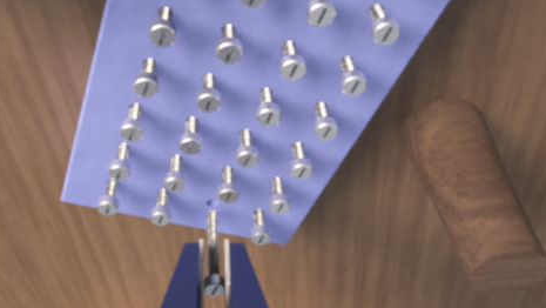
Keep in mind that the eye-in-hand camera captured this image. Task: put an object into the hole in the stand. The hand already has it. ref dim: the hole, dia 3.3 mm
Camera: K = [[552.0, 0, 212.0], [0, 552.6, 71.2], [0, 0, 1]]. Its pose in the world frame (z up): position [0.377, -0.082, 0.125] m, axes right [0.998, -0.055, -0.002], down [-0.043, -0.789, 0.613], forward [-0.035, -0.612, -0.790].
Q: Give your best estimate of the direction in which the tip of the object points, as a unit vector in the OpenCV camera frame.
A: [-0.02, -0.57, 0.82]
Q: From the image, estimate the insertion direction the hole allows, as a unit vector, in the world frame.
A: [0.00, 0.00, -1.00]
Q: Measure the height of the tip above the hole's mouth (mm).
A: 3.4 mm
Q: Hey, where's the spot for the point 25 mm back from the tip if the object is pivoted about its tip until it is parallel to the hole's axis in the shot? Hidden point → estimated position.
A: (212, 292)
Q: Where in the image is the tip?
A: (212, 213)
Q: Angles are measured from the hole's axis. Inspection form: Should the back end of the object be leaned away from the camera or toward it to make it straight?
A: The back end should be leaned 3.1° away from the camera.
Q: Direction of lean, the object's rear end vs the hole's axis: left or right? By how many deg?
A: Right, 1.4°
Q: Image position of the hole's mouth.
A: (211, 203)
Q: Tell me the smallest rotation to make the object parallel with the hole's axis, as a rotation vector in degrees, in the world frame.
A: [3, -2, 0]
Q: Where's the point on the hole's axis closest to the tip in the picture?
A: (211, 212)
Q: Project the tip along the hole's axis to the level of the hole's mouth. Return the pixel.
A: (212, 203)
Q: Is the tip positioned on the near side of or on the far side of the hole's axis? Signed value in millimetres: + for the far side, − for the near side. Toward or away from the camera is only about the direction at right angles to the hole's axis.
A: 0.4
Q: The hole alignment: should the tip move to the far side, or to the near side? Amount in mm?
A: Near side, 0.4 mm
